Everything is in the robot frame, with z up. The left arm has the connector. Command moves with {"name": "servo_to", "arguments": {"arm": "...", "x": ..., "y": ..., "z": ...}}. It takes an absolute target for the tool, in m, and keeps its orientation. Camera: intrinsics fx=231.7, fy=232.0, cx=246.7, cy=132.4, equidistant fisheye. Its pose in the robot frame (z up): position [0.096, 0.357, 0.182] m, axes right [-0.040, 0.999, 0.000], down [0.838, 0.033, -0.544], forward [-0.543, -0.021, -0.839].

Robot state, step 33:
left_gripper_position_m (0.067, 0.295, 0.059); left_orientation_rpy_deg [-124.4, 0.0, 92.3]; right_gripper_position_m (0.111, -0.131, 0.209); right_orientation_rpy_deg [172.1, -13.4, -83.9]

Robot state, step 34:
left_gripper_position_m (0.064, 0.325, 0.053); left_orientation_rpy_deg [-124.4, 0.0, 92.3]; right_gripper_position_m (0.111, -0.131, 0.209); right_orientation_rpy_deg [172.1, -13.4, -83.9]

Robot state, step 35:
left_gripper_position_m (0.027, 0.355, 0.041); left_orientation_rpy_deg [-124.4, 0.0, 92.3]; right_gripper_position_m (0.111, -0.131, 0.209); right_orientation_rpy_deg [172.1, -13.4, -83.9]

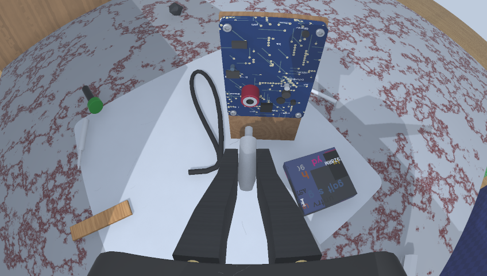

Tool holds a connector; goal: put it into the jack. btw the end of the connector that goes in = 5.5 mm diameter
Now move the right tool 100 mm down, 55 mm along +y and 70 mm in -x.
{"name": "servo_to", "arguments": {"arm": "right", "x": 0.041, "y": -0.076, "z": 0.109}}
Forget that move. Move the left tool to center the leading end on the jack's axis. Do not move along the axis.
{"name": "servo_to", "arguments": {"arm": "left", "x": 0.027, "y": 0.355, "z": 0.041}}
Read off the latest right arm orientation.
[172.1, -13.4, -83.9]
